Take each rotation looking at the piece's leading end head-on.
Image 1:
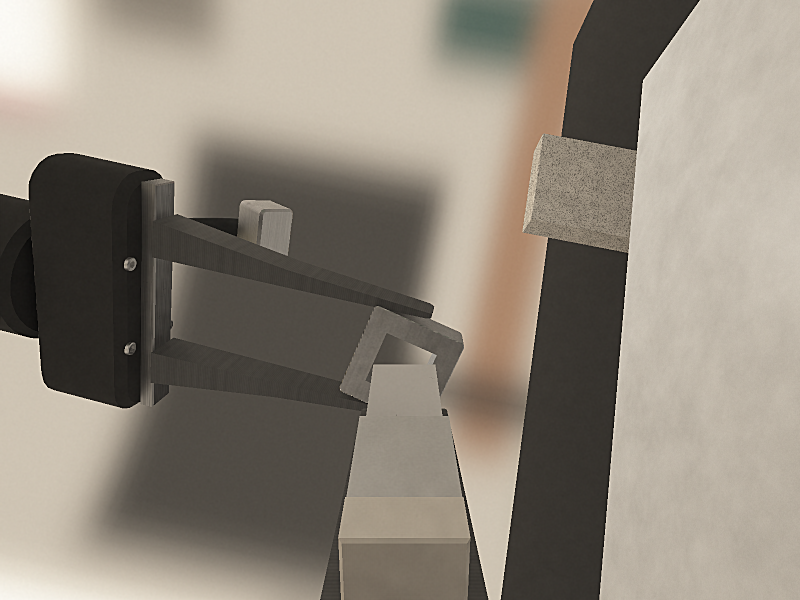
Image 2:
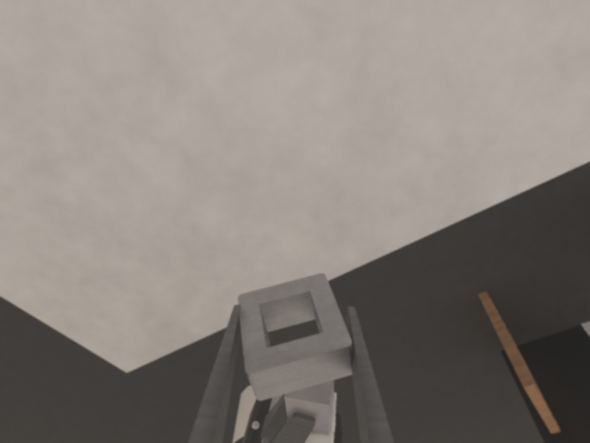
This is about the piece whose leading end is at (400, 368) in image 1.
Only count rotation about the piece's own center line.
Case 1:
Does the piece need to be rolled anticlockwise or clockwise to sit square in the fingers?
Anticlockwise
